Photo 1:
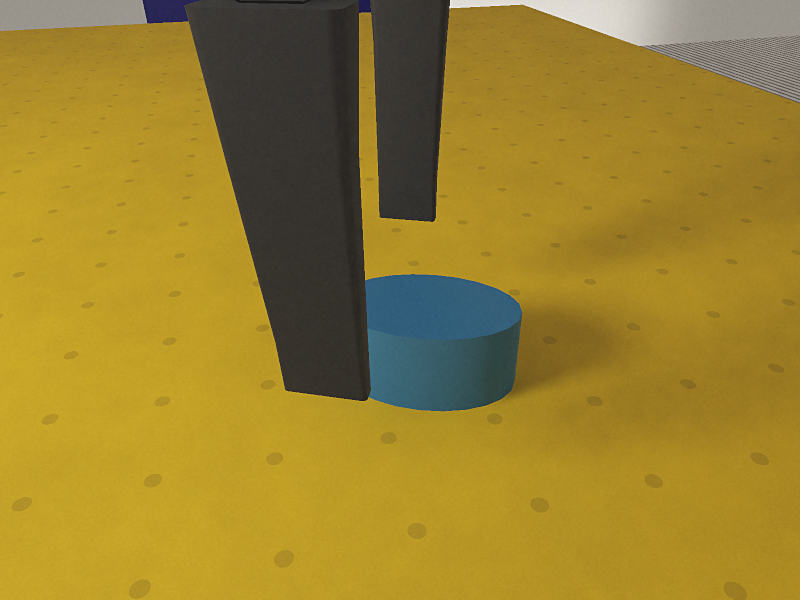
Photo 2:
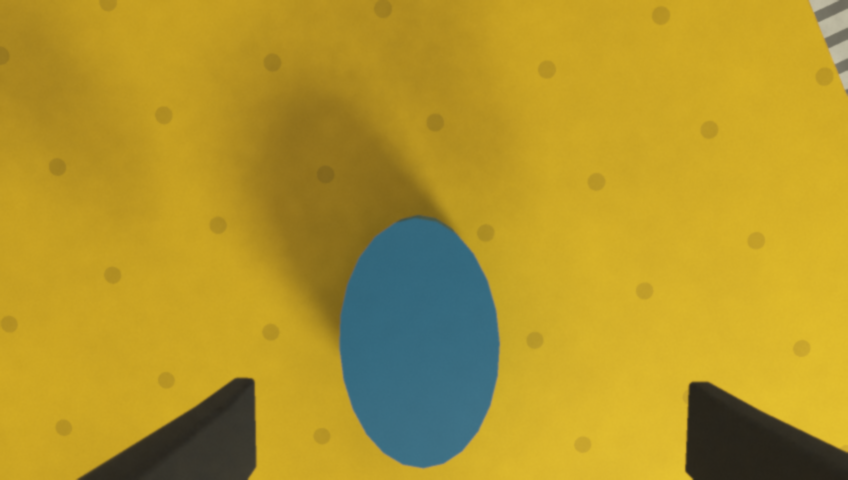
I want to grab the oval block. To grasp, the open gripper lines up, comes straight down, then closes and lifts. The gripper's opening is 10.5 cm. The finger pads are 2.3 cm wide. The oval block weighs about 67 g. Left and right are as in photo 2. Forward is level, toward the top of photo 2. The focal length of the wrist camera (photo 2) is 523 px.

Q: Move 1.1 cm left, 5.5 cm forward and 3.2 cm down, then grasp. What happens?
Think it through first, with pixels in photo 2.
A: Open fingertips: [250, 198] and [603, 199]
Their height above the table: 1.4 cm
Way in: clear.
The fingers overlap it by 1.8 cm from their tips.
They meet a corner or a slope.
That's too steep for friction to hold.
Answer: It slips out as the fingers close.

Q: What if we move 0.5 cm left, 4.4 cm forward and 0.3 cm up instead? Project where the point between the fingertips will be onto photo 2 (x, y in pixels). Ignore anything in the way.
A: [451, 247]
